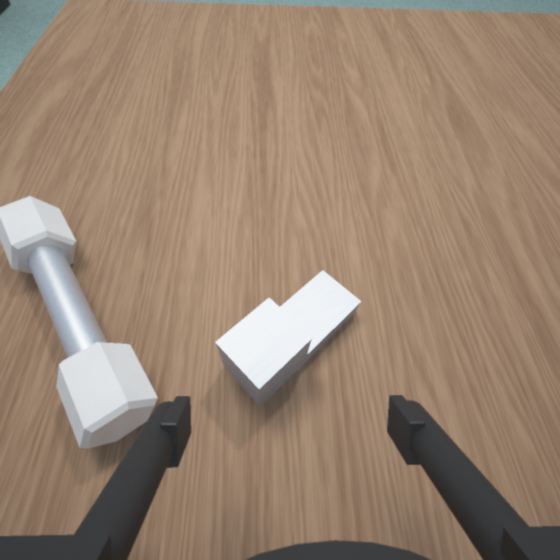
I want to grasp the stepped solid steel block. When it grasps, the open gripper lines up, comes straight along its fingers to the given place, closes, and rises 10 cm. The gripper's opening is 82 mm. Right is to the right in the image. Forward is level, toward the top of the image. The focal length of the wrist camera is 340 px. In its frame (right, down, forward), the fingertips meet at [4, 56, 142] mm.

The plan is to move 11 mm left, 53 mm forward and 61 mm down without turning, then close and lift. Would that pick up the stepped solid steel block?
Yes

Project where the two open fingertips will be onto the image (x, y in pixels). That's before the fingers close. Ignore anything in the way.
[203, 346] and [329, 346]
